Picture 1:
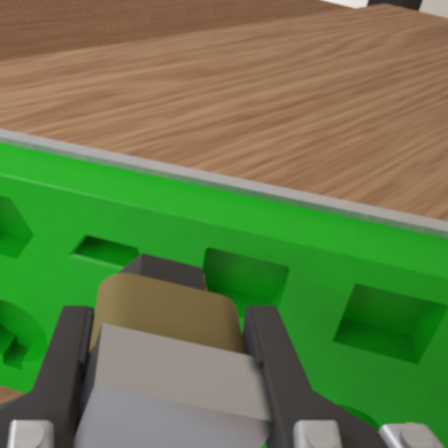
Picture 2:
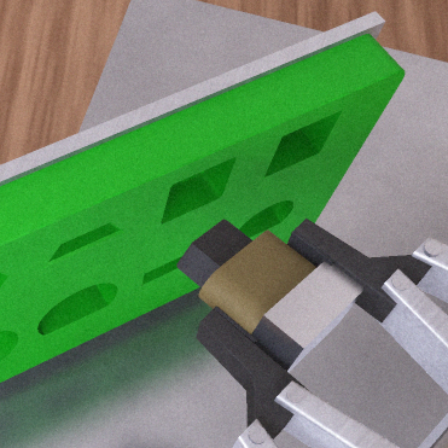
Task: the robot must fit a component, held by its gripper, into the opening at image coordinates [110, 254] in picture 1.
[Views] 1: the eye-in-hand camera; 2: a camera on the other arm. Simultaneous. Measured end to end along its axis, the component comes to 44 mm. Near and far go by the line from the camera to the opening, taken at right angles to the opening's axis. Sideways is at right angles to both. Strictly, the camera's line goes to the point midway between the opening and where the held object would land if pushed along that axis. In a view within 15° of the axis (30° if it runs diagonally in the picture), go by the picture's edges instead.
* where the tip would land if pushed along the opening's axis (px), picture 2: (159, 173)

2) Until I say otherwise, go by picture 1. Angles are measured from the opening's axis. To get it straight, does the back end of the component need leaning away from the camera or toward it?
Away from the camera

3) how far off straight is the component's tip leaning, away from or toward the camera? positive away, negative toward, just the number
+8°
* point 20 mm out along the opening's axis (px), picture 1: (86, 295)
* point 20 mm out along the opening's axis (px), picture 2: (114, 289)
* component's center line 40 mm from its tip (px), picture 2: (311, 325)

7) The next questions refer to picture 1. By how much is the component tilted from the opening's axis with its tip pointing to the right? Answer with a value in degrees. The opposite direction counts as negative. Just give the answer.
-15

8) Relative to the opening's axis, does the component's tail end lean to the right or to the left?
right
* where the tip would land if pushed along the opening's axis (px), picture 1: (190, 214)

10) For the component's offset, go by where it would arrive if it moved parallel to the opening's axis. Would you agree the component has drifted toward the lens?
Yes

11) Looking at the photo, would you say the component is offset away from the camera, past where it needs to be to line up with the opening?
No
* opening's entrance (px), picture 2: (85, 241)
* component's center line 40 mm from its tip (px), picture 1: (171, 414)
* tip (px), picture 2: (204, 238)
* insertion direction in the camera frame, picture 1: [0.28, -0.48, 0.83]
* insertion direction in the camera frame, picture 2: [-0.45, -0.79, 0.42]

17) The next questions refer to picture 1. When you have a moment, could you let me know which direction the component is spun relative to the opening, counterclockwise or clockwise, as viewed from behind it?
Clockwise

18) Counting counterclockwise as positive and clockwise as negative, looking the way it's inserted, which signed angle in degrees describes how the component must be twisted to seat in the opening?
13°
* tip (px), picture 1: (167, 270)

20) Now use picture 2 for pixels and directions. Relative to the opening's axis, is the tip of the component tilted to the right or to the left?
left

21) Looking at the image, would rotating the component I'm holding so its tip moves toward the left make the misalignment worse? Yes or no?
Yes
